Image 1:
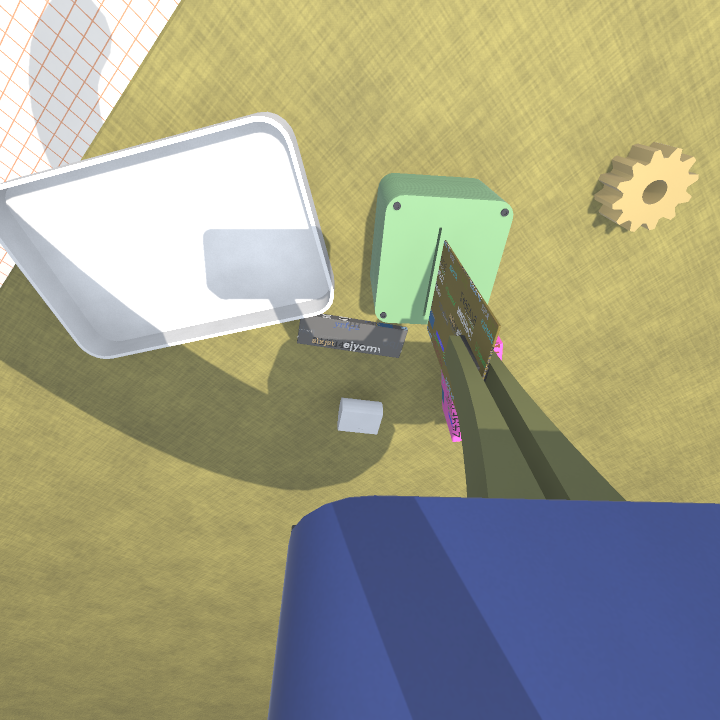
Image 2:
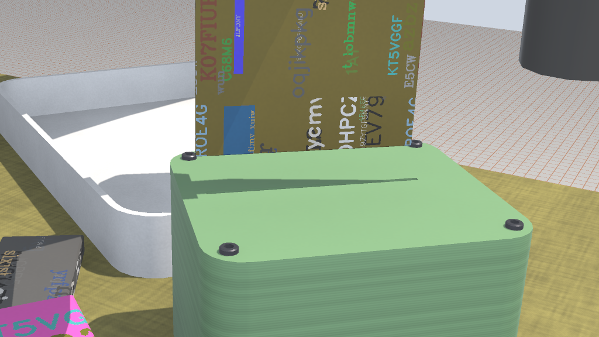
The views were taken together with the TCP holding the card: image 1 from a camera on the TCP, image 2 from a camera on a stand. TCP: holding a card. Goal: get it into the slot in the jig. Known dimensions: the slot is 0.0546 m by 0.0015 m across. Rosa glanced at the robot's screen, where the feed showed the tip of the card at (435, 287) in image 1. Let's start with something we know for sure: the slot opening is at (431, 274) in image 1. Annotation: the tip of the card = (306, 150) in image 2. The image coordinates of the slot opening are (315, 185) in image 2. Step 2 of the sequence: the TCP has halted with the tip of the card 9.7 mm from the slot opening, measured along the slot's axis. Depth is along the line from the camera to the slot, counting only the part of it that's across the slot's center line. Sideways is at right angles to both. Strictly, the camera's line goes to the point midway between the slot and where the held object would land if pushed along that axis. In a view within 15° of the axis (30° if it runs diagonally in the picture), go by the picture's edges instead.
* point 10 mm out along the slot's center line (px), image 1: (435, 282)
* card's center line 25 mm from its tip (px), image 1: (445, 308)
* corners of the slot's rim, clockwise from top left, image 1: (439, 229), (441, 229), (425, 314), (422, 314)
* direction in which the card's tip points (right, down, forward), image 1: [-0.04, -0.58, 0.81]
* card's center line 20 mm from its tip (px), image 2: (310, 70)
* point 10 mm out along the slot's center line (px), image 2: (317, 147)
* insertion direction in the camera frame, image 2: [-0.04, 0.94, 0.35]
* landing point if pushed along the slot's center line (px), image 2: (305, 187)
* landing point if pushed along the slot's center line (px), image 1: (432, 279)
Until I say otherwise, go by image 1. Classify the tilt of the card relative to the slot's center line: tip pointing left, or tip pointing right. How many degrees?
1 degree left
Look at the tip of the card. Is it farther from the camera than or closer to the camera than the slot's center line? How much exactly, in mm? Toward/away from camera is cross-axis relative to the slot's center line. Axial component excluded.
3.0 mm farther
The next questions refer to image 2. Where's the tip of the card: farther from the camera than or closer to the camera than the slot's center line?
closer
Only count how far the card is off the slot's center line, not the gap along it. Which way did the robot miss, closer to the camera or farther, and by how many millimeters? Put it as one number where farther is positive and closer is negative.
-1.8 mm
